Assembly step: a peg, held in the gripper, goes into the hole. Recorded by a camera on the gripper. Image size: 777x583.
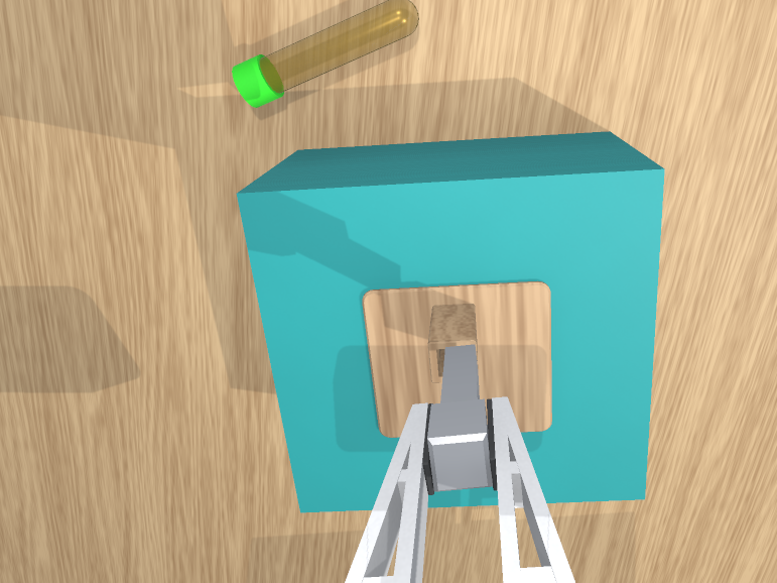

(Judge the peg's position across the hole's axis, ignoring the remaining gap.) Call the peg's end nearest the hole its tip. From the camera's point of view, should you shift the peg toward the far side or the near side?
The far side
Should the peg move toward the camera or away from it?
away
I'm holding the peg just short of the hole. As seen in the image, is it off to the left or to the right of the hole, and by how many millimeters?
To the right, 3 mm
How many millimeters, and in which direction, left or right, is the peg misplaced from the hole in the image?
3 mm, right
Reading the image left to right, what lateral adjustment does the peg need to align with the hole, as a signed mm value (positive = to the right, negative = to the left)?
-3 mm
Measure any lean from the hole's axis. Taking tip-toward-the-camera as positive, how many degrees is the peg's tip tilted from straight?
-9 degrees
